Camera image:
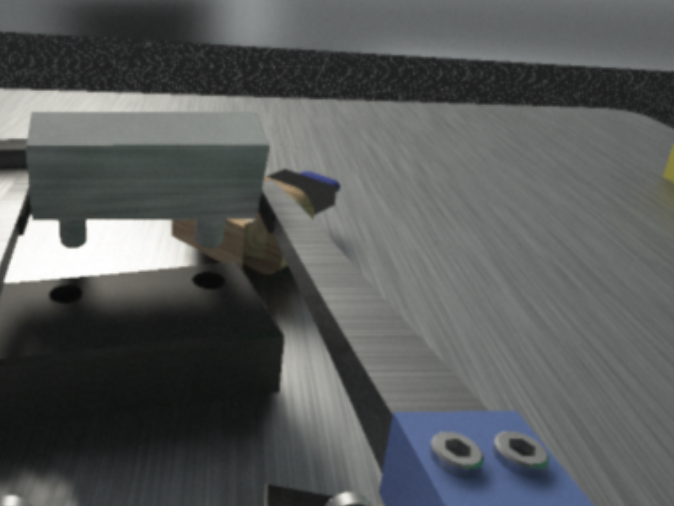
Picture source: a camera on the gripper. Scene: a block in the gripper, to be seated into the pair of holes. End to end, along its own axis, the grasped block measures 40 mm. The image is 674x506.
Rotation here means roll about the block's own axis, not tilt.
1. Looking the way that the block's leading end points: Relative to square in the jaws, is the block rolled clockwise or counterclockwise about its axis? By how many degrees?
2° counterclockwise
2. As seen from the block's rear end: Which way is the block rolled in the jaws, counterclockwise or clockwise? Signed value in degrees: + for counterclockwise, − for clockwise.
2
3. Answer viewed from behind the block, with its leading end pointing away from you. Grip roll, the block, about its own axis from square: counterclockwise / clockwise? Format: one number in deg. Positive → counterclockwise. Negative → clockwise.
2
